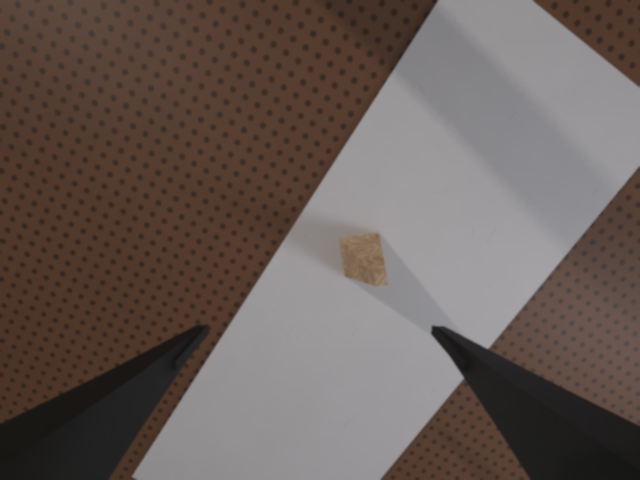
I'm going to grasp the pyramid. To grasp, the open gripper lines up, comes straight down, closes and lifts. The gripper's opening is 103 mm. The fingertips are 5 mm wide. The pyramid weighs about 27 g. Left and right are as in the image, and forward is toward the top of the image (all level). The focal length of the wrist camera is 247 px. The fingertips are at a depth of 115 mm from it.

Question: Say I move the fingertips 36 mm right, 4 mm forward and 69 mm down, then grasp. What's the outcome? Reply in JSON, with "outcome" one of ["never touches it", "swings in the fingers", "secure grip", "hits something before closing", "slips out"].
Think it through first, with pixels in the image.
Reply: Open fingertips: (299, 276) and (438, 277)
Their height above the table: 52 mm
Way in: clear.
The fingers overlap it by 26 mm from their tips.
Width at the pads: 17 mm
Once gripped, the pads press on it about 10° from head-on.
Weight: about 27 g
Center of mass: (365, 260), 6 mm horizontally from the middle of where it's gripped
The pads can hold that.
Answer: {"outcome": "secure grip"}

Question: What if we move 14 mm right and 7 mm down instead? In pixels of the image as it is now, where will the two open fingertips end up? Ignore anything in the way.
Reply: (244, 321) and (453, 322)

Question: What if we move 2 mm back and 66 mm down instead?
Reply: (249, 285) and (390, 285)
